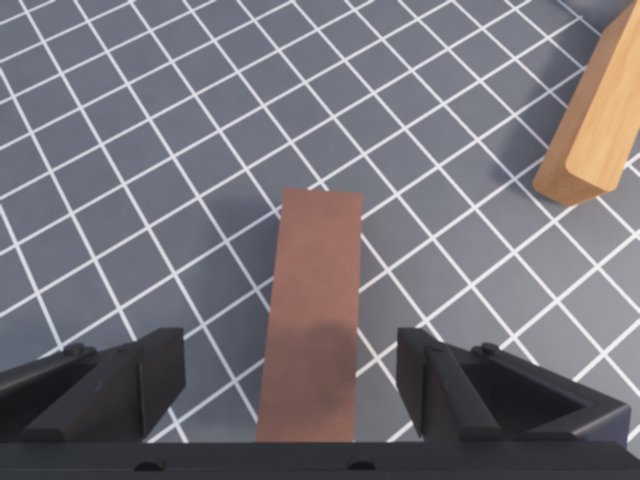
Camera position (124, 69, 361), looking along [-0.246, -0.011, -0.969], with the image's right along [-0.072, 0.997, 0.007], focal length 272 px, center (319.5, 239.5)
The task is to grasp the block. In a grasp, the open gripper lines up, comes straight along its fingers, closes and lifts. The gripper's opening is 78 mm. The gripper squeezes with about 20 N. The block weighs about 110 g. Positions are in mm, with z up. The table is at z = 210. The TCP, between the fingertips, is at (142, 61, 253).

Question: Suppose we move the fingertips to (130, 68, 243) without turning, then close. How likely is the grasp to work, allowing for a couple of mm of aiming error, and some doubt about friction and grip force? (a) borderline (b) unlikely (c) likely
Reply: a

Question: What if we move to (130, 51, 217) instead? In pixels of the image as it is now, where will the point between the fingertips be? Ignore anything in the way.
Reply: (280, 318)

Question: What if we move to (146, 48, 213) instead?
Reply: (273, 351)

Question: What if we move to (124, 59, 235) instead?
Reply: (295, 306)

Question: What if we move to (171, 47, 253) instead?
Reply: (242, 443)

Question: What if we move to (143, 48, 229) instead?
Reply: (268, 348)

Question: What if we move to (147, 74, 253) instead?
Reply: (327, 375)

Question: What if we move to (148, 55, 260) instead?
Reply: (271, 379)
